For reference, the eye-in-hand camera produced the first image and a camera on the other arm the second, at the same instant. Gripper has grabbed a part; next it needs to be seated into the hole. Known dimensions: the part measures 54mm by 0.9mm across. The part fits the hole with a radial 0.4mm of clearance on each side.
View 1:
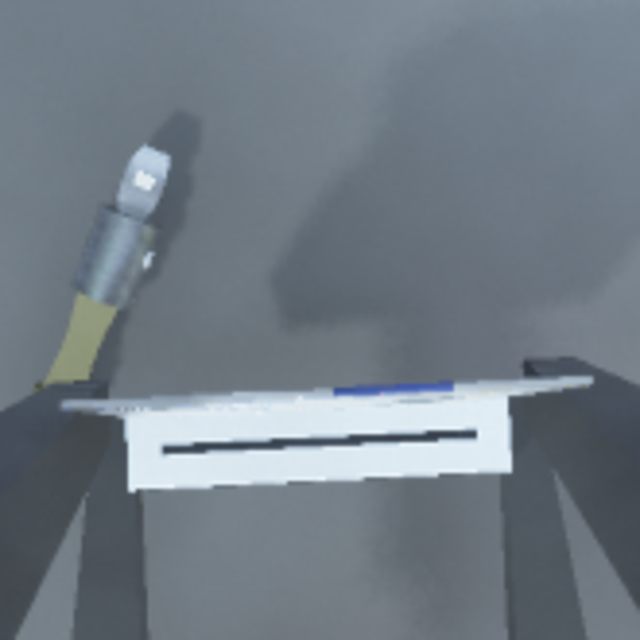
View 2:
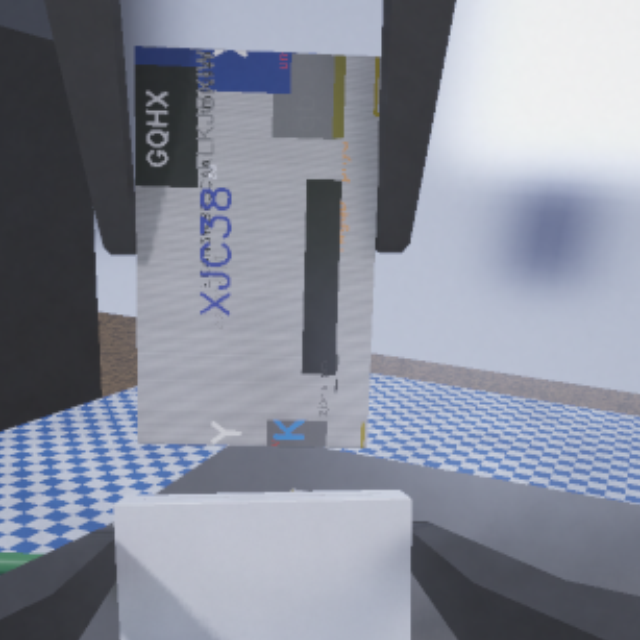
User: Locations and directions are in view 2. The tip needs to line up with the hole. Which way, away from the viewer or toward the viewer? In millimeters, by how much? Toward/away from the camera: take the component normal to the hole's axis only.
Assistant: 6 mm toward
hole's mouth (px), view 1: [319, 442]
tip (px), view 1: [305, 407]
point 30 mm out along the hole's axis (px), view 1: [319, 443]
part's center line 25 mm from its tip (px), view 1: [310, 404]
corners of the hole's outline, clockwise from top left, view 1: [163, 444], [474, 429], [474, 439], [163, 455]
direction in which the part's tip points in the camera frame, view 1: [-0.08, 0.06, 1.00]
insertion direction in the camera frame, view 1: [-0.04, 0.06, 1.00]
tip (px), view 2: [253, 446]
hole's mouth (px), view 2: [263, 496]
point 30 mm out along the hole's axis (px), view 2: [260, 364]
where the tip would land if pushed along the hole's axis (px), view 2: [254, 492]
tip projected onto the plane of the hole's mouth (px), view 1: [305, 408]
